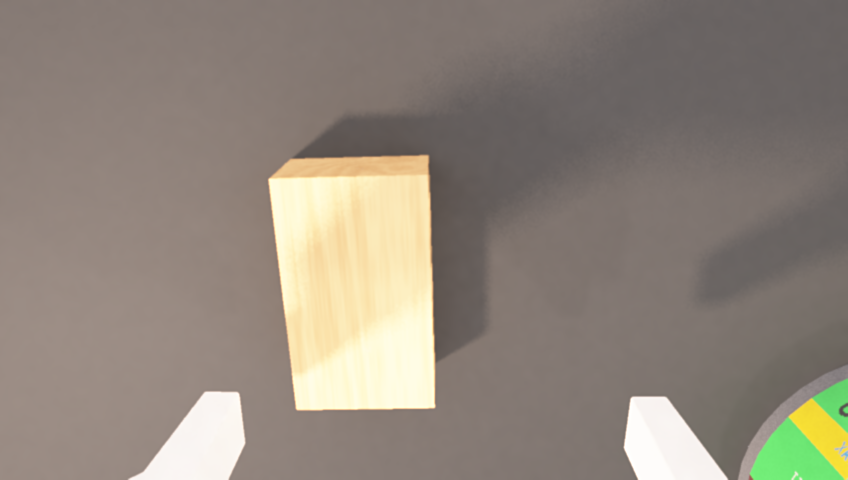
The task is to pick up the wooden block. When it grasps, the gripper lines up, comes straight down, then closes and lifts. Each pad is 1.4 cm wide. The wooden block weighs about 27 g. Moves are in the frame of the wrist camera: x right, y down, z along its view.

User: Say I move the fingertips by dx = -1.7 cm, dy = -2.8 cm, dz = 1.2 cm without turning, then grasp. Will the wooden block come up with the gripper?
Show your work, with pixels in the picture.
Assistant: Open fingertips: (185, 289) and (539, 292)
Their height above the table: 1.7 cm
Way in: clear.
The fingers overlap it by 0.4 cm from their tips.
Width at the pads: 3.4 cm
Once gripped, the pads press on it head-on.
Weight: about 27 g
Center of mass: (362, 283), 0.1 cm horizontally from the middle of where it's gripped
The pads can hold that.
Answer: Yes.
